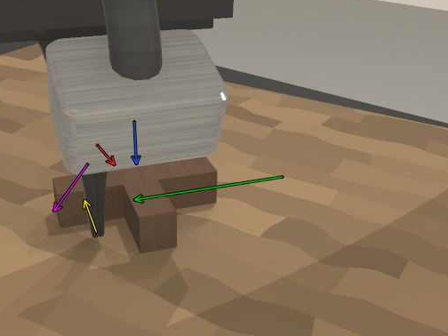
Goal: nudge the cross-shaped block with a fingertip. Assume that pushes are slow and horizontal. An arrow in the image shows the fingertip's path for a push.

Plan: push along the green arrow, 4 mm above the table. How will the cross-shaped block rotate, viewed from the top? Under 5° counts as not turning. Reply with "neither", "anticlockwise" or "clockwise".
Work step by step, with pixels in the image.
The push goes from (282, 176) to (134, 199).
In the image, it goes mostly left.
The center of mass is at (136, 190). Projected to the push's height, it's at (137, 199).
The push's line passes through the center of mass.
Pushing left, through the center of mass, slides it with almost no turn.
Answer: neither
